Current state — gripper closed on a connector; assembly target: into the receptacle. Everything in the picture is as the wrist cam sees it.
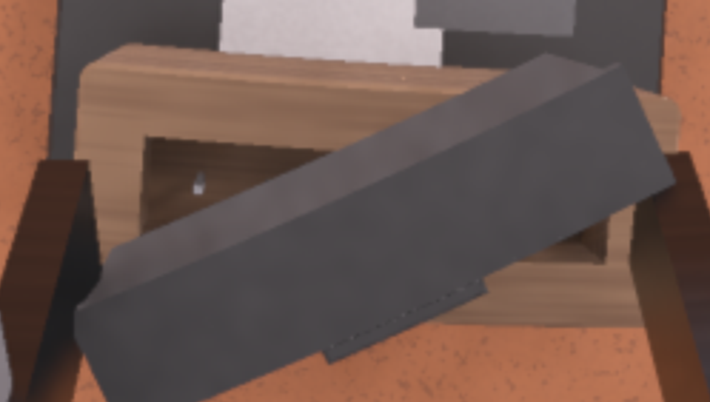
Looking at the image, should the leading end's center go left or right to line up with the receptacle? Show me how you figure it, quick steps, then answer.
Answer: Leading end at x=351, y=199, receptacle at x=378, y=205
Gap along the axis ≈ 1.8 mm
Pushed straight in, it lands at x=350, y=196
Its miss has a component of 27.8 px left
Scale that way ≈ 12.07 px/mm
Offset = 27.8 / 12.07 = 2.3 mm
Answer: Right
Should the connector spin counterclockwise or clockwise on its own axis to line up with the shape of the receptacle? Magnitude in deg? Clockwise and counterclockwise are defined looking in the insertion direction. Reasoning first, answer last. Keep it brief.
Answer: Across its leading end, its midline runs from x=134, y=293 to x=566, y=98
Matched to the receptacle, that would run from x=112, y=180 to x=586, y=209
So it's rolled about 28° counterclockwise
Answer: Clockwise, 28°
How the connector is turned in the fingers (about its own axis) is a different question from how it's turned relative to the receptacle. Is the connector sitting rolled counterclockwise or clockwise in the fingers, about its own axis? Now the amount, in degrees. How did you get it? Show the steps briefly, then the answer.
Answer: Across its leading end, its midline runs from x=134, y=293 to x=566, y=98
Square in the fingers, that would run from x=112, y=199 to x=586, y=190
So it's rolled about 24° counterclockwise
Answer: Counterclockwise, 24°
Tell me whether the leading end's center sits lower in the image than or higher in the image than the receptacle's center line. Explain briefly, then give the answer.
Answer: Leading end at x=351, y=199, receptacle at x=378, y=205
Gap along the axis ≈ 1.8 mm
Pushed straight in, it lands at x=350, y=196
Its miss has a component of 9.5 px up in the image
Scale that way ≈ 11.74 px/mm
Offset = 9.5 / 11.74 = 0.8 mm
Answer: Higher
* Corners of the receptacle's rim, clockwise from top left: x=144, y=135, x=614, y=163, x=606, y=264, x=137, y=239
